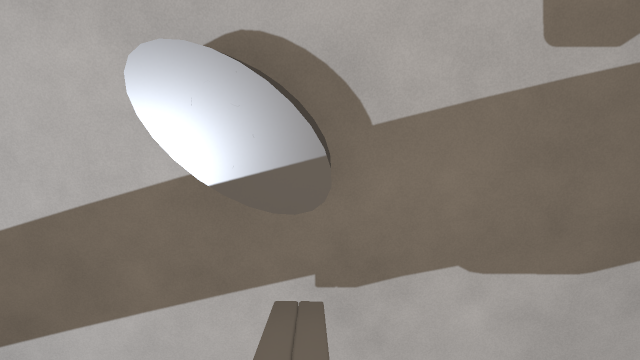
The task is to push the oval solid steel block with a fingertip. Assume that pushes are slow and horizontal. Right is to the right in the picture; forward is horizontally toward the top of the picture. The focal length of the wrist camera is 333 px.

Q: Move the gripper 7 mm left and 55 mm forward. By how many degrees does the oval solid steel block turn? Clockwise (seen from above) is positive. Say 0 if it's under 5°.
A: -12

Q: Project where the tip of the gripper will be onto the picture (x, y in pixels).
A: (275, 176)

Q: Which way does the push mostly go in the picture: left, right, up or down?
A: up

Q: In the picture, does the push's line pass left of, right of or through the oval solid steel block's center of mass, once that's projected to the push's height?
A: Right of it
